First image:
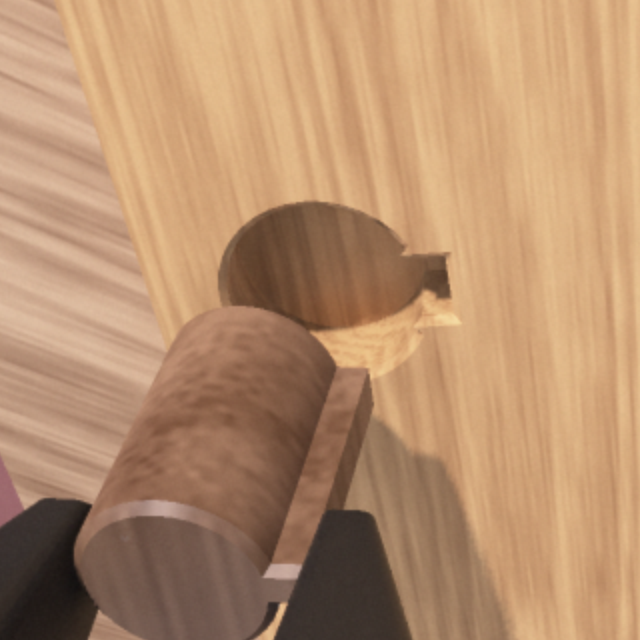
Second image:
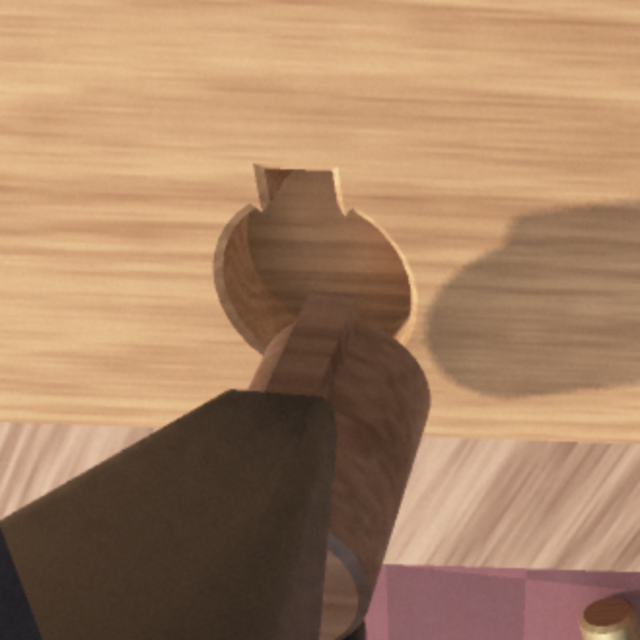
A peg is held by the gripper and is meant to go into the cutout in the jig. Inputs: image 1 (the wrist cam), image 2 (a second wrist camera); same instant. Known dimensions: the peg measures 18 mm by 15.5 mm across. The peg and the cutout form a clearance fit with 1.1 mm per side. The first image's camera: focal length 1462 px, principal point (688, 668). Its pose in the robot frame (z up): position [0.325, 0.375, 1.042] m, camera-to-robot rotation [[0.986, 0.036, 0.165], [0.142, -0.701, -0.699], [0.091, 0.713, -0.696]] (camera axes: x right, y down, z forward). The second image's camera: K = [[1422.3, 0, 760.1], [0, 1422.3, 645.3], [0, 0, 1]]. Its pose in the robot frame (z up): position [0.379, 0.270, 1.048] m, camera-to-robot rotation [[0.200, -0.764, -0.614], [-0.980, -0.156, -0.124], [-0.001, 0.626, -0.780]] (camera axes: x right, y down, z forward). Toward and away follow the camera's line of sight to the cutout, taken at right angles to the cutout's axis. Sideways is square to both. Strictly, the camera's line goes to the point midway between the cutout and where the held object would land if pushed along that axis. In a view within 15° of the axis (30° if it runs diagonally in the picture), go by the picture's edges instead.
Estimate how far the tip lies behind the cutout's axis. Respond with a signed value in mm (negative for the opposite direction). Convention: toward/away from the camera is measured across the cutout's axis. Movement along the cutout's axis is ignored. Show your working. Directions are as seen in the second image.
The second image: tip at (348, 383), cutout at (316, 290)
The first image: tip at (258, 377), cutout at (325, 297)
Let g be the gap along the axis, d the offset away from the second image's camera, and s the offset to the right in the second image
s ≈ 6.4 mm
In the second image it looks 5.9 mm out along the axis: 0.5 g + 0.87 d - 0.04 s = 5.9
In the first image it looks 8.1 mm out along the axis: 0.53 g - 0.19 d + 0.83 s = 8.1
Solving: g = 6.5 mm, d = 3.4 mm
So: 3.4

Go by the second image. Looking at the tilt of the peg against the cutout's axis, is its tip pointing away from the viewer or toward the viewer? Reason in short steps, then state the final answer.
Tip at (348, 383)
10 mm back along its center line: (323, 448)
If it were straight, that would be at (323, 438)
The difference has a component of 9.3 px away from the viewer
At about 9.29 px/mm, that's 9.3 / 9.29 = 1.0 mm
Its tail end leans asin(1.0 / 10) = 6° that way, so its tip points toward the viewer
So: Toward

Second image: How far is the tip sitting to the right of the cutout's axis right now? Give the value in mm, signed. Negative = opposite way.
6.4

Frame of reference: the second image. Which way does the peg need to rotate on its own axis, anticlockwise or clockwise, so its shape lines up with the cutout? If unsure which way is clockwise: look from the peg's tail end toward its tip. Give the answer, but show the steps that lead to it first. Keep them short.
Across its tip, its midline runs from (274, 377) to (423, 389)
Matched to the cutout, that would run from (275, 380) to (422, 386)
So it's rolled about 3° clockwise
So: Anticlockwise

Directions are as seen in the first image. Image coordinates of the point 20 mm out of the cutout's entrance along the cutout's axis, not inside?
(305, 427)

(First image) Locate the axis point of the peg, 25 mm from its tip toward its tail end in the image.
(186, 558)

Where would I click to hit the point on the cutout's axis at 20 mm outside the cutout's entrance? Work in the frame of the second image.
(257, 393)

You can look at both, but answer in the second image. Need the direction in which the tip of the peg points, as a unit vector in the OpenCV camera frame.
[0.02, -0.71, 0.71]

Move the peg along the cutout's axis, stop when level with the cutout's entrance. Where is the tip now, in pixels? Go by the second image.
(364, 350)

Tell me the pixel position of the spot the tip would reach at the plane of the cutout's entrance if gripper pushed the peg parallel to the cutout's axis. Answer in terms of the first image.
(267, 336)

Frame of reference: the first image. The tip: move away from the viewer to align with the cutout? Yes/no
No

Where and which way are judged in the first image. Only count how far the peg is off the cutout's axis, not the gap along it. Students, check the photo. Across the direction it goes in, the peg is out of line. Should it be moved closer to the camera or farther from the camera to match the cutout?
Closer
